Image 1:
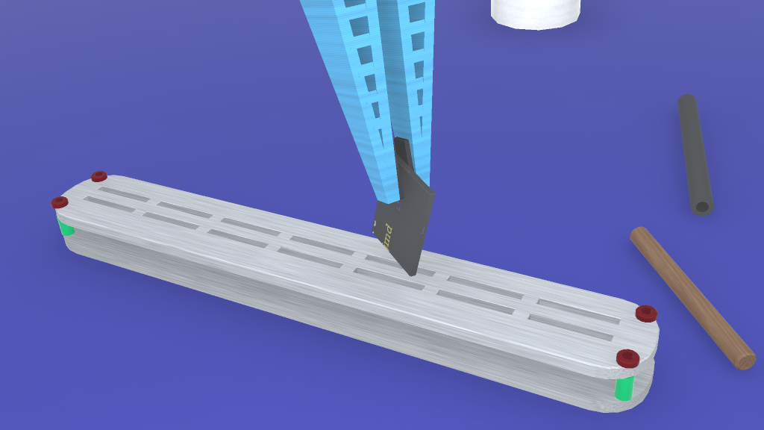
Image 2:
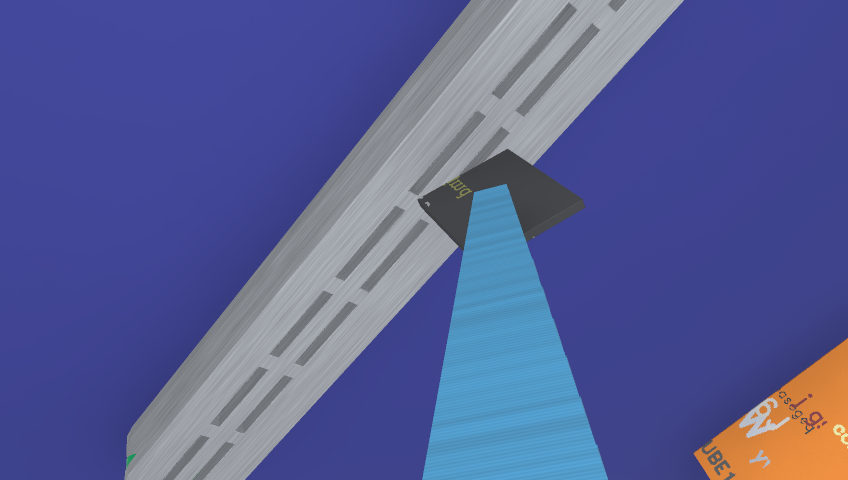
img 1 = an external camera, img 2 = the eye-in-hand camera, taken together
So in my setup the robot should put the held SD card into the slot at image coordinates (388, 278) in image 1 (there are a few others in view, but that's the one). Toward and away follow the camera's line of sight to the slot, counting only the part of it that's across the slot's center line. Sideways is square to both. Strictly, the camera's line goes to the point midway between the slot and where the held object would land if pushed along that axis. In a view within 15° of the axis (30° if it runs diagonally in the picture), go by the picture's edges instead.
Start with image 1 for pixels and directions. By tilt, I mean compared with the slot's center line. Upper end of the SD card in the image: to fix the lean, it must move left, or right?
left

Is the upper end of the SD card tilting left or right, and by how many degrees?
Right, 12 degrees

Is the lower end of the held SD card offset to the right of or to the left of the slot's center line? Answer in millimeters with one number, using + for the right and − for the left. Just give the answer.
2.0

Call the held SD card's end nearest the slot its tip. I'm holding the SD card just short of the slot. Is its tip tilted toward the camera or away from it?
Away from the camera.

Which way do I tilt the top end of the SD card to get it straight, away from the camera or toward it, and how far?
Away from the camera, 5 degrees

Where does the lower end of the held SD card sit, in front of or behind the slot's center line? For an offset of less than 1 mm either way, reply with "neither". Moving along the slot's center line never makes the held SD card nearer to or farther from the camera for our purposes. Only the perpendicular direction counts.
behind

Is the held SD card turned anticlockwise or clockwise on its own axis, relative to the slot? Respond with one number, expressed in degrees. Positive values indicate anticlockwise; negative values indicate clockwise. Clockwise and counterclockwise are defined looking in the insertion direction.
-31

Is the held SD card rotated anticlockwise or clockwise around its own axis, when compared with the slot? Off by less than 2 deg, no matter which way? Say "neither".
clockwise

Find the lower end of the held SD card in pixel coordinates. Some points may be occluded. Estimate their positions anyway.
(393, 253)

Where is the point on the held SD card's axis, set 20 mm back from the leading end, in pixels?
(403, 203)

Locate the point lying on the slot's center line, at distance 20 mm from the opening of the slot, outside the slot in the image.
(384, 226)

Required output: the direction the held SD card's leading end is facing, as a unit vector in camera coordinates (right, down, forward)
[-0.16, 0.79, 0.59]

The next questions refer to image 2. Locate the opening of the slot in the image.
(470, 169)

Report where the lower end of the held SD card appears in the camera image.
(464, 177)

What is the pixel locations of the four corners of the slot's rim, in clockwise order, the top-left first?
(501, 127), (509, 133), (442, 209), (433, 204)

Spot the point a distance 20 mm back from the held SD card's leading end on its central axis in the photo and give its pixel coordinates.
(503, 210)

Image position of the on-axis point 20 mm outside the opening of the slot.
(498, 218)

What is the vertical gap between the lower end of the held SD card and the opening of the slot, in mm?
6.6

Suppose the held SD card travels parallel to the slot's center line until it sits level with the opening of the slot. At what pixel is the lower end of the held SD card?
(455, 162)

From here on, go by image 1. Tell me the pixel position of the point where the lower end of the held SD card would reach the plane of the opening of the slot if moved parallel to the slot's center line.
(394, 269)
